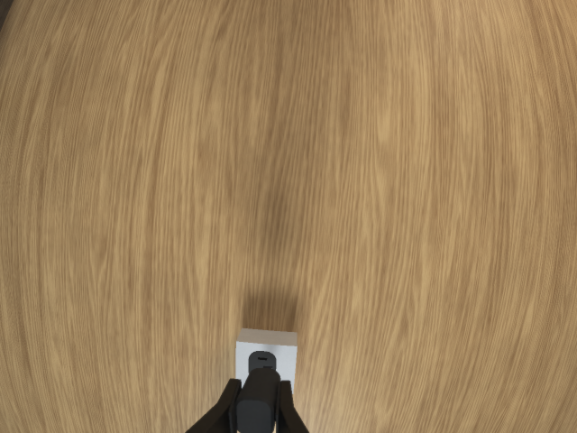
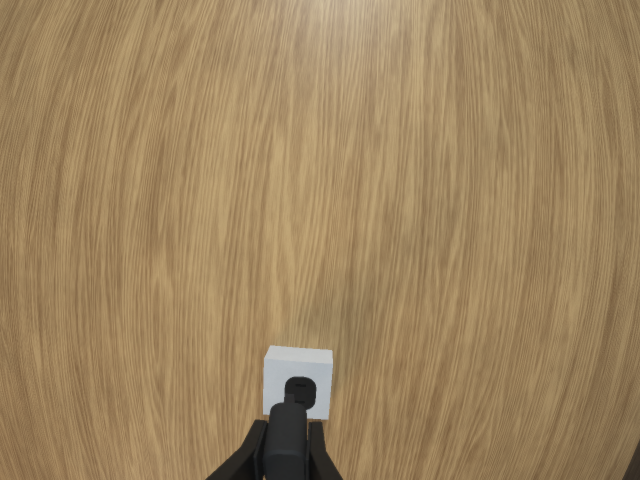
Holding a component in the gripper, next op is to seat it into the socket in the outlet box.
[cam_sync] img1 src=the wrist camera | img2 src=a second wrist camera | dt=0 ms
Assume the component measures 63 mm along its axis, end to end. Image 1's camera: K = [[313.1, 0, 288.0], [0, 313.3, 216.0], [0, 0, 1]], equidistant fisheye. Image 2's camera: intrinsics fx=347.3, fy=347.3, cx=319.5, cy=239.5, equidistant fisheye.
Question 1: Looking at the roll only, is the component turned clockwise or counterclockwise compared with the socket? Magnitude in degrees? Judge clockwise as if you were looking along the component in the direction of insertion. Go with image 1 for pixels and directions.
Counterclockwise, 4°
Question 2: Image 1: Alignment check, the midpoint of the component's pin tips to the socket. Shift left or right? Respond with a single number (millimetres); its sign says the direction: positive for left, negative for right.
5.4
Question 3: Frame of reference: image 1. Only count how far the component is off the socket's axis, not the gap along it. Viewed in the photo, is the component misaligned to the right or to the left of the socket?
Right
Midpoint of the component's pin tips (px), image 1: (268, 374)
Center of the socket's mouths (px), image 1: (262, 366)
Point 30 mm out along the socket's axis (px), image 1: (258, 386)
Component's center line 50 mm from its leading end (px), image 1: (257, 408)
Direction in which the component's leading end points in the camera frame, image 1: [0.06, 0.10, 0.99]
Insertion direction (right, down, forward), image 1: [0.01, -0.01, 1.00]
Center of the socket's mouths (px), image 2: (300, 393)
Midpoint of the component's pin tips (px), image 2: (290, 402)
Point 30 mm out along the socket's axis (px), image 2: (296, 415)
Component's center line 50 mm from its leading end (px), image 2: (286, 454)
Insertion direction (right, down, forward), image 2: [0.01, -0.01, 1.00]
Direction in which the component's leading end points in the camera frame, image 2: [-0.04, -0.12, 0.99]
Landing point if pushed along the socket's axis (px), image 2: (291, 393)
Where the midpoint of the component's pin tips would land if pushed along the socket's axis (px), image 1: (269, 366)
